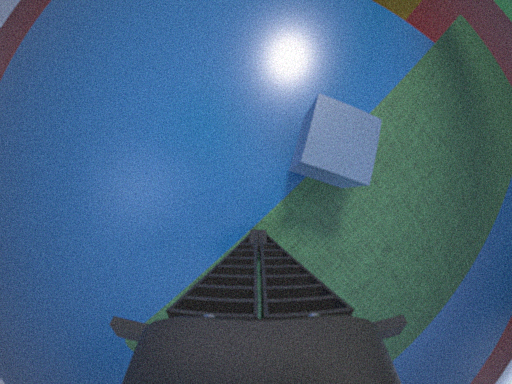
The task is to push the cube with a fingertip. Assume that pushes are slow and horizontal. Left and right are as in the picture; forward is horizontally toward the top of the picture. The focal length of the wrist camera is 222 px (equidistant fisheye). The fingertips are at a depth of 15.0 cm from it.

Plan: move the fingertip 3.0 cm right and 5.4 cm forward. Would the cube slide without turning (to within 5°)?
No

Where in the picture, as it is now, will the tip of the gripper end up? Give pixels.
[301, 158]

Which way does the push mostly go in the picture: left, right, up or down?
up
